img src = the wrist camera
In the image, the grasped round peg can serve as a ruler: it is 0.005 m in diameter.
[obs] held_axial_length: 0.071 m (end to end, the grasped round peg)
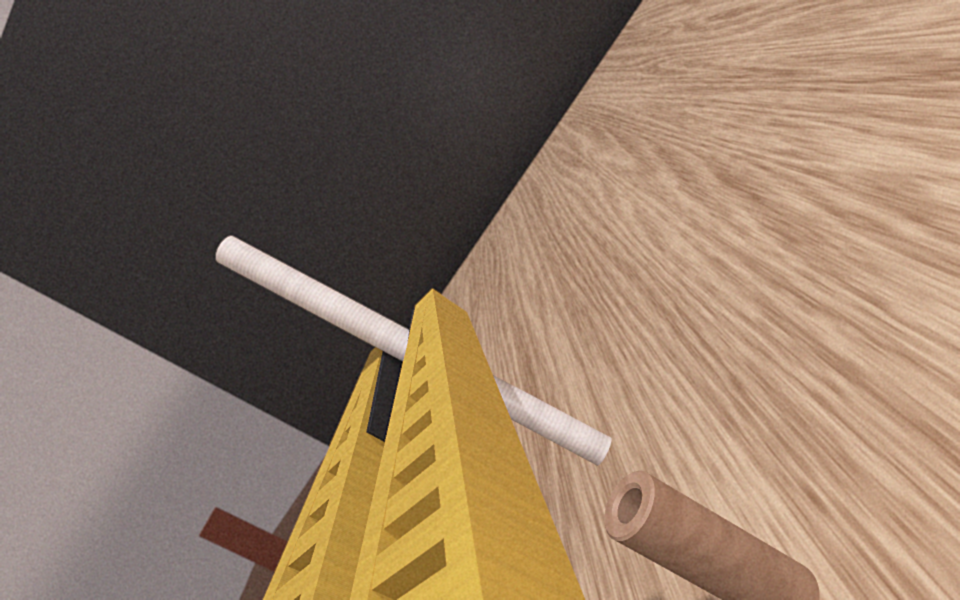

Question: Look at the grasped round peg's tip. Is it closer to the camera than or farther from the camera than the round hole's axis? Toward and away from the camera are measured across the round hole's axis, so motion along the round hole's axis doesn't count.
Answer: Farther
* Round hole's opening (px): (626, 503)
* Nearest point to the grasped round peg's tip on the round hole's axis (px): (611, 495)
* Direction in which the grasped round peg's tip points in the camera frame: [0.88, 0.46, -0.08]
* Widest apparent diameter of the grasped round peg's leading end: 31 px
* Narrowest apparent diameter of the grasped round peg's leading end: 7 px
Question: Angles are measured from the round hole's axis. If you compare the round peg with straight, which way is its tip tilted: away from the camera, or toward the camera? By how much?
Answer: Toward the camera, 17 degrees
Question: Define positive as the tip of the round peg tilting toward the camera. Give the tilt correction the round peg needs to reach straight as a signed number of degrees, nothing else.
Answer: -17
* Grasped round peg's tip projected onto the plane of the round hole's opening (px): (617, 459)
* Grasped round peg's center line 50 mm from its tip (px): (333, 306)
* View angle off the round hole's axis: 58°
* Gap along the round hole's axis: 3 mm
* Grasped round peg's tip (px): (603, 451)
